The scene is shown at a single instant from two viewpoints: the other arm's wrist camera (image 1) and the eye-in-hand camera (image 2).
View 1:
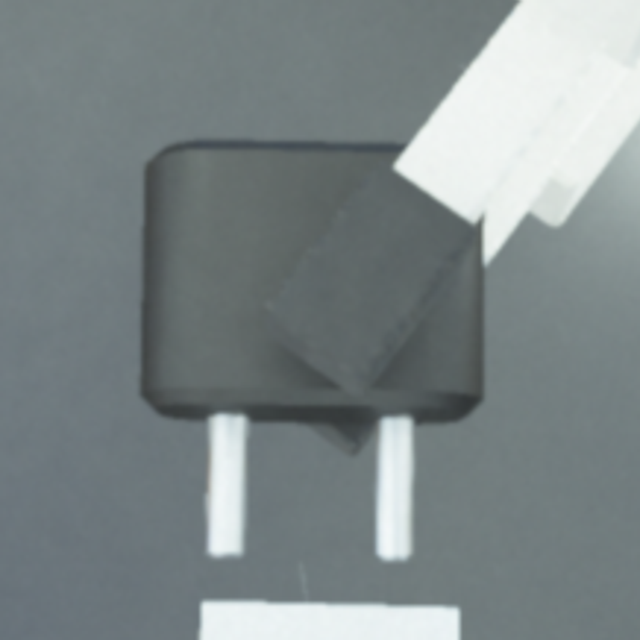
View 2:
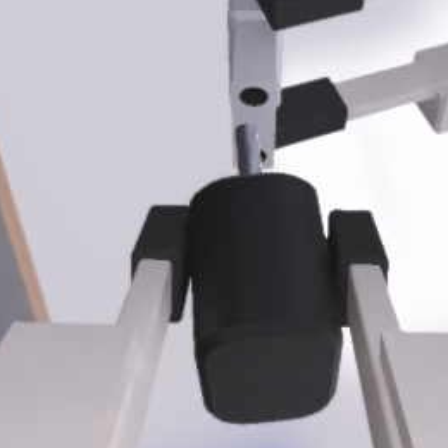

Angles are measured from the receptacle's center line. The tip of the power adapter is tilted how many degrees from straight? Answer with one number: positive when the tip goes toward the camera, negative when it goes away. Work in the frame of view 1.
-7°

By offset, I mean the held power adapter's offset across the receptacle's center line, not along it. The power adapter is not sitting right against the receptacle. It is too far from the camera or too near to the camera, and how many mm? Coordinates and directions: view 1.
Too far from the camera, by 1.2 mm.

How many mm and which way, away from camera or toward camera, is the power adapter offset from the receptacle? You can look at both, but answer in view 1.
1.2 mm away from the camera.

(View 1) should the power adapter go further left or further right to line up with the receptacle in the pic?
further right

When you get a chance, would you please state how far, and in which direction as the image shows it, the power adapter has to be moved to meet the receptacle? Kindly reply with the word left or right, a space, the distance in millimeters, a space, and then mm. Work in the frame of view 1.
right 2.5 mm
